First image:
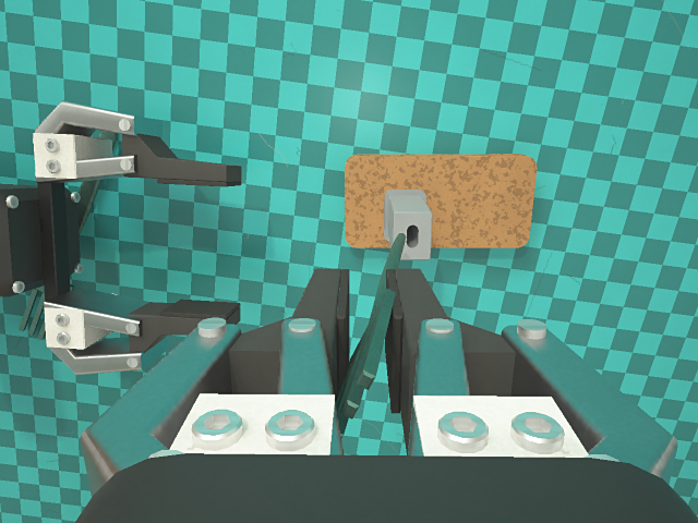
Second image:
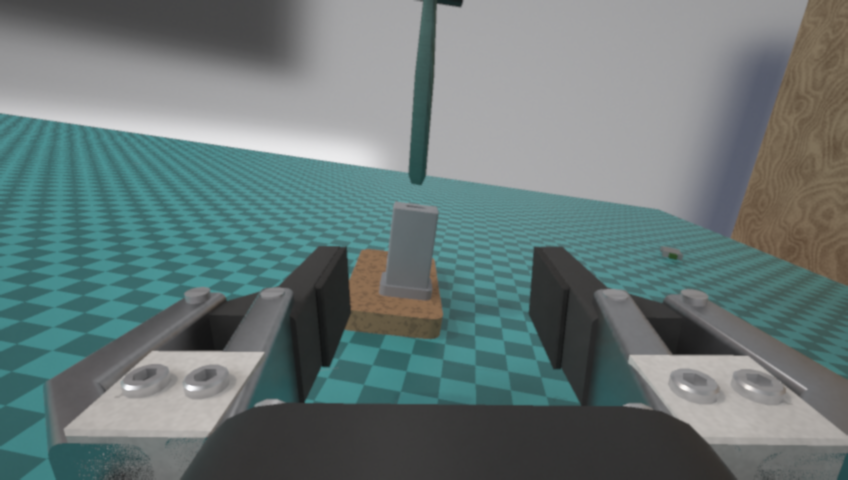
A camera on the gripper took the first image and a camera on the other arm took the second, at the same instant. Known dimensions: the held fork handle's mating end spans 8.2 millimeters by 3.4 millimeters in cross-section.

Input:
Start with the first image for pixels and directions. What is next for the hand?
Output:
Swing the held fork handle's tail end 7° to the right and 6° away from the viewer, pivoting on its leading end. Roll it 25° anticlockwise, as seen from its tail end. Shift the held fork handle 5 mm to the right and 3 mm away from the viewer. Then slide it straight in.
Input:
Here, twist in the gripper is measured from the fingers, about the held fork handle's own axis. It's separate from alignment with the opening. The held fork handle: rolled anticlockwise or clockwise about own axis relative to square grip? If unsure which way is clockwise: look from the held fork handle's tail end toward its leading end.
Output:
clockwise
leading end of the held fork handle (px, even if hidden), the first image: (399, 240)
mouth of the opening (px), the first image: (412, 236)
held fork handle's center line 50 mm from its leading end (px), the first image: (387, 277)
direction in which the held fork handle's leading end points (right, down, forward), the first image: [0.16, -0.25, 0.95]
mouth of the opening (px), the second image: (416, 207)
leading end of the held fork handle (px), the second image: (416, 184)
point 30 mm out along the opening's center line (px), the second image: (424, 139)
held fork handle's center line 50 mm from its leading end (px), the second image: (425, 59)
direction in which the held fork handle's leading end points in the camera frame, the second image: [-0.08, 0.92, 0.39]
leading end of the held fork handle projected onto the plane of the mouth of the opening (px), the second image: (413, 209)
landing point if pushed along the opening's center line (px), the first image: (397, 233)
